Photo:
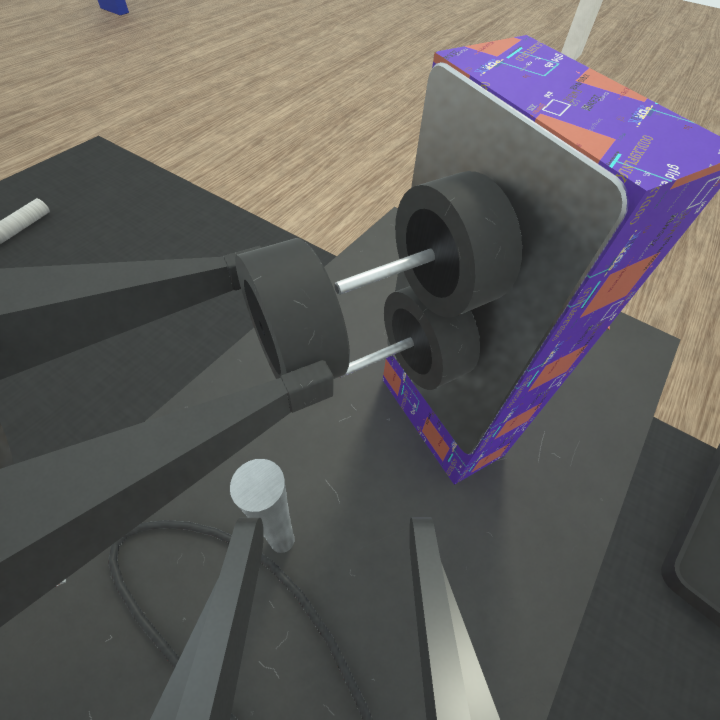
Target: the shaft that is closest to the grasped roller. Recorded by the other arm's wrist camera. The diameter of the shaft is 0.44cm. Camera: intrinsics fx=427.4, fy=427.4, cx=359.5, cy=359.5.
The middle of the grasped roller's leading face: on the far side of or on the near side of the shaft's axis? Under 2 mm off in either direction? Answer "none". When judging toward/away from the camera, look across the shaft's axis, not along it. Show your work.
Leading end at (319, 308), shaft at (336, 288)
Gap along the axis ≈ 6.7 mm
Pushed straight on, it lands at (337, 301)
Its miss has a component of 3.9 px to the far side
Scale that way ≈ 0.92 px/mm
Offset = 3.9 / 0.92 = 4.2 mm
So: far side

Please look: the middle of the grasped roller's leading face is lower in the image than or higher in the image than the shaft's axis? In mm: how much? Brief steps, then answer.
Leading end at (319, 308), shaft at (336, 288)
Gap along the axis ≈ 6.7 mm
Pushed straight on, it lands at (337, 301)
Its miss has a component of 12.4 px toward the bottom of the picture
Scale that way ≈ 2.96 px/mm
Offset = 12.4 / 2.96 = 4.2 mm
So: 4.2 mm lower

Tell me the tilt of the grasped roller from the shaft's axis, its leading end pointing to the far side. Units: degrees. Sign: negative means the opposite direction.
-1

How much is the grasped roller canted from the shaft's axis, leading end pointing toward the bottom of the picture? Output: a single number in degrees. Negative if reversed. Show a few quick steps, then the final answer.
Leading end at (319, 308)
20 mm back along its center line: (264, 327)
If it were straight, that would be at (264, 328)
The difference has a component of 1.6 px toward the top of the picture
At about 3.08 px/mm, that's 1.6 / 3.08 = 0.5 mm
Its rear end leans asin(0.5 / 20) = 1° that way, so its leading end points toward the bottom of the picture
So: 1
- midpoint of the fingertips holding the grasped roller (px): (294, 314)
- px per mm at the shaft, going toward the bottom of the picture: 3.0
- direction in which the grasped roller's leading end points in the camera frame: [0.89, -0.35, 0.29]
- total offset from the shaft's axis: 5.9 mm
